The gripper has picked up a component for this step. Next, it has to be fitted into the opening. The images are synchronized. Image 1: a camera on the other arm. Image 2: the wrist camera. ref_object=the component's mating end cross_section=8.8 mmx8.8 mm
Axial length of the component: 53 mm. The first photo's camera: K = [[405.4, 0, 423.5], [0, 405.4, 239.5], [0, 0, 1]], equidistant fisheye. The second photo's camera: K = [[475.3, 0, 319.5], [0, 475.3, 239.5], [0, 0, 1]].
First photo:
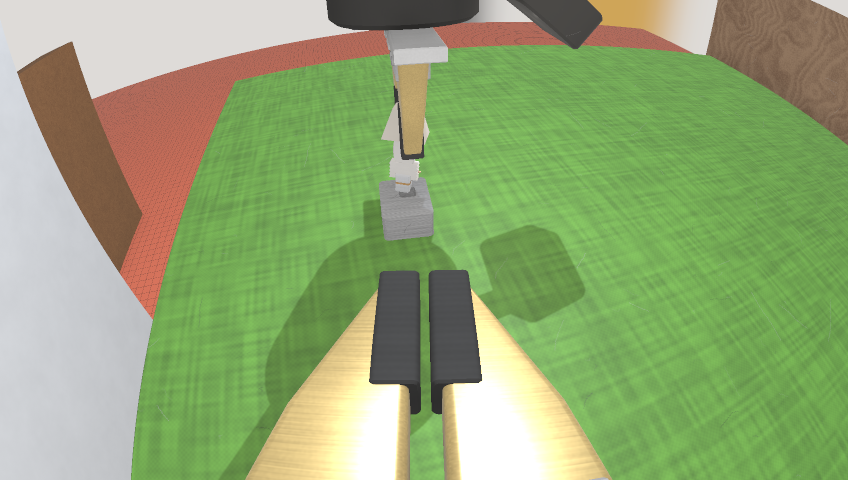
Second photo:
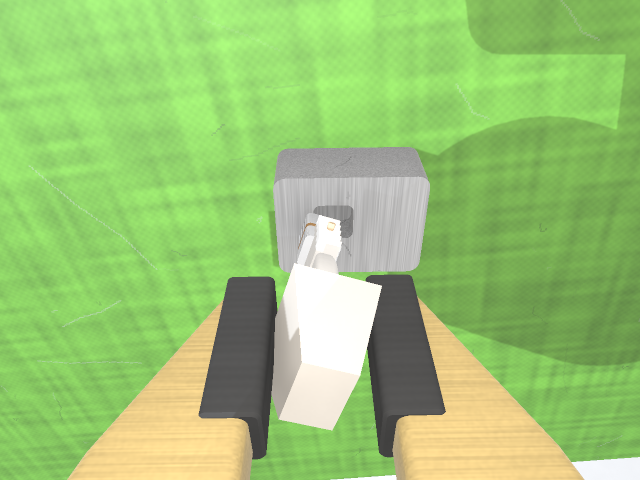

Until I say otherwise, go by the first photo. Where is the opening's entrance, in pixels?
(407, 192)

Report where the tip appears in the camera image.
(403, 188)

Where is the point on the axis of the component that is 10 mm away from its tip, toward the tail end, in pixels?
(404, 174)

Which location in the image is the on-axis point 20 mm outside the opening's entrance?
(405, 163)

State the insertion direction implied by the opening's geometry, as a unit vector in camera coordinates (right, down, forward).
[0.02, 0.73, 0.68]

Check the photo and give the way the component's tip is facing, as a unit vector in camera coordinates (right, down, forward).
[-0.06, 0.75, 0.66]

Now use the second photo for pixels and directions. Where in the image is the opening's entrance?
(333, 222)

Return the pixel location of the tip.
(319, 230)

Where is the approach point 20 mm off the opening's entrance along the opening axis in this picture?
(336, 273)

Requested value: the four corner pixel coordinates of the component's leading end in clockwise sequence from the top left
(308, 211), (340, 220), (329, 247), (299, 239)

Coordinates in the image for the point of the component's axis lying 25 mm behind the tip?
(318, 289)

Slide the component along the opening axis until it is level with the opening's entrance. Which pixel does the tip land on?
(319, 228)

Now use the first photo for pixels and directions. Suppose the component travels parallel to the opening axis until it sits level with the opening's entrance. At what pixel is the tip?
(403, 189)

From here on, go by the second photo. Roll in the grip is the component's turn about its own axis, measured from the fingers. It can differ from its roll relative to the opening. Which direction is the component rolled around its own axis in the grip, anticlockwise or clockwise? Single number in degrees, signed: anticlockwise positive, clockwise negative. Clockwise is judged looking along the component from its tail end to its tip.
-18

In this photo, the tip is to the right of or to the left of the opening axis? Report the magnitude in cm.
0.4 cm left

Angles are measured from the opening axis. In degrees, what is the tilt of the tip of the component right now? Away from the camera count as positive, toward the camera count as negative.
+5°

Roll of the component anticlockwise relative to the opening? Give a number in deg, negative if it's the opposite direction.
-18

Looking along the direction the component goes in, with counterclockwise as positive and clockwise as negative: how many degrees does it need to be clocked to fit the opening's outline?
18°

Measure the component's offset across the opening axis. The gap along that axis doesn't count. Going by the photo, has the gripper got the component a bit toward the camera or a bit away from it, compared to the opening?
A bit away from the camera, 2 mm.

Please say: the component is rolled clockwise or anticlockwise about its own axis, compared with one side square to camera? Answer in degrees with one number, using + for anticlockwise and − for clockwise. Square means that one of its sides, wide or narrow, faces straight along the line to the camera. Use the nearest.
-17

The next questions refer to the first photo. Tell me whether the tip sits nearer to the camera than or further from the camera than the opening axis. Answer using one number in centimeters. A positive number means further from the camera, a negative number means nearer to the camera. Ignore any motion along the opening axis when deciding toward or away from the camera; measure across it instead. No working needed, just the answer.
0.3

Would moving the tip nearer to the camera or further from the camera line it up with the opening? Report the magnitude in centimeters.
0.3 cm nearer
